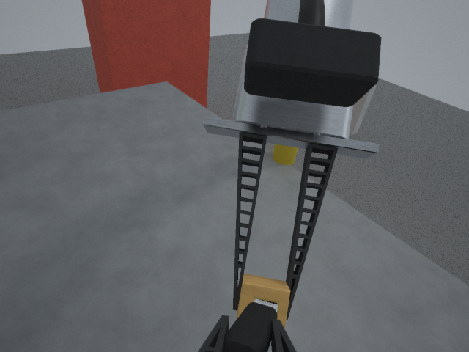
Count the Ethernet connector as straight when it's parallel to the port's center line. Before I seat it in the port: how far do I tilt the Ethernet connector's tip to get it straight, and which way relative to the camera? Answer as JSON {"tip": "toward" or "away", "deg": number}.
{"tip": "toward", "deg": 3}

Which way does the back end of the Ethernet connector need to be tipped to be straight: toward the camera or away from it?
The back end needs to be tipped away from the camera.

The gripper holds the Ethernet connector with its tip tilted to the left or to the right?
The tip is tilted to the right.

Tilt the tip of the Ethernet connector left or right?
Left

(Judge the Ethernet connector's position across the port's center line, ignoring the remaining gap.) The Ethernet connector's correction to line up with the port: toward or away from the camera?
Away

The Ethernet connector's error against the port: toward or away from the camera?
Toward
